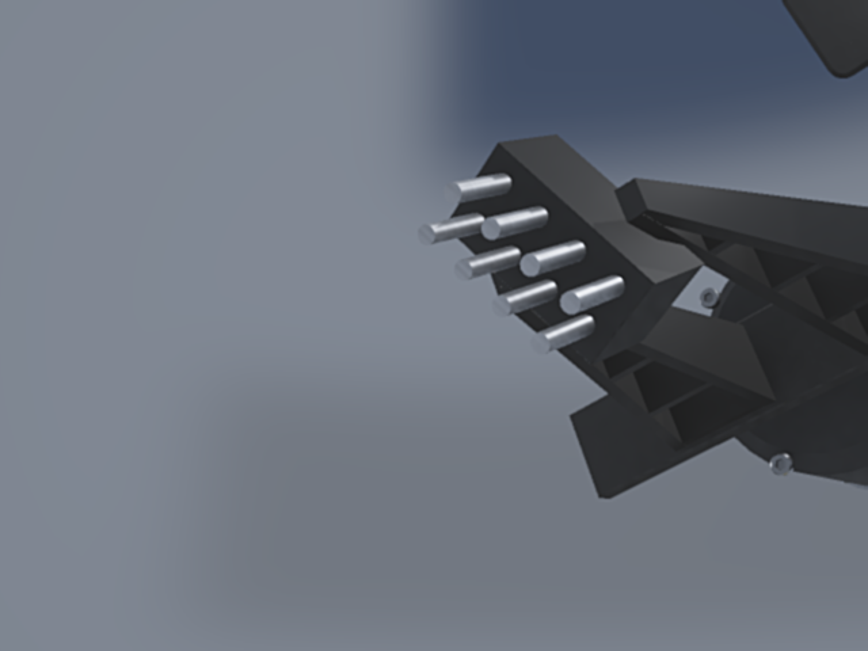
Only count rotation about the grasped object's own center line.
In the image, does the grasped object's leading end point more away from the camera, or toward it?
toward
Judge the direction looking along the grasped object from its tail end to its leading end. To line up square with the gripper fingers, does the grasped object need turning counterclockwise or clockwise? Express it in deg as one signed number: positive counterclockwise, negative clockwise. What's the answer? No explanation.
20
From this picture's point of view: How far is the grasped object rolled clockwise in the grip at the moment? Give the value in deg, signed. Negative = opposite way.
-20
